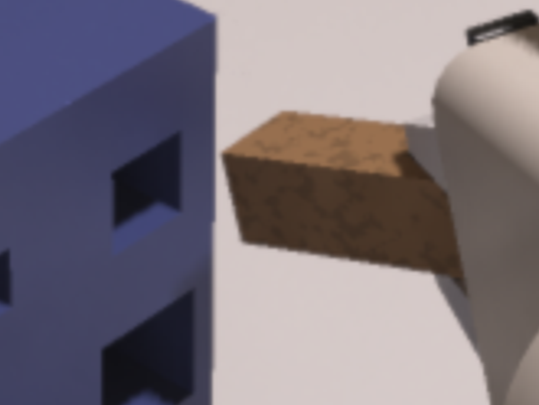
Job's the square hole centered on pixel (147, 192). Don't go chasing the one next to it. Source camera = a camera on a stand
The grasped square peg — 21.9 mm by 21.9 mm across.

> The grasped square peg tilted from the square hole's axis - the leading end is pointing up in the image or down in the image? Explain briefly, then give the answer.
Leading end at (262, 176)
50 mm back along its center line: (446, 201)
If it were straight, that would be at (443, 267)
The difference has a component of 58.9 px up in the image
At about 4.82 px/mm, that's 58.9 / 4.82 = 12.2 mm
Its rear end leans asin(12.2 / 50) = 14° that way, so its leading end points down in the image
So: Down
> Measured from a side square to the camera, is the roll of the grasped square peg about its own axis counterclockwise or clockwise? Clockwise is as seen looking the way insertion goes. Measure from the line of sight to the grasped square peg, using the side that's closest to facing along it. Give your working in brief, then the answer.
Across its leading end, its midline runs from (251, 131) to (272, 221)
Square to the camera, that would run from (269, 126) to (255, 226)
So it's rolled about 31° counterclockwise
So: Counterclockwise
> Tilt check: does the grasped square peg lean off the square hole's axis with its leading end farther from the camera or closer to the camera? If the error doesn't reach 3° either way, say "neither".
Farther
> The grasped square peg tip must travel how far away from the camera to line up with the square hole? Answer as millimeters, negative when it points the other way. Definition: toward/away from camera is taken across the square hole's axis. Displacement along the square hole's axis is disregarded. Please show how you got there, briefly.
Leading end at (262, 176), square hole at (147, 192)
Gap along the axis ≈ 14.4 mm
Pushed straight in, it lands at (212, 151)
Its miss has a component of 39.6 px farther from the camera
Scale that way ≈ 2.53 px/mm
Offset = 39.6 / 2.53 = 15.7 mm
So: -15.7
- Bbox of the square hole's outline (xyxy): [111, 129, 181, 256]
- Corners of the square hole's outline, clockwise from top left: (111, 172), (181, 129), (181, 212), (113, 256)
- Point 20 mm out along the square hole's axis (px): (216, 228)
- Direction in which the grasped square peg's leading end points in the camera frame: [-0.73, -0.12, 0.67]
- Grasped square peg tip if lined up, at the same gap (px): (196, 218)
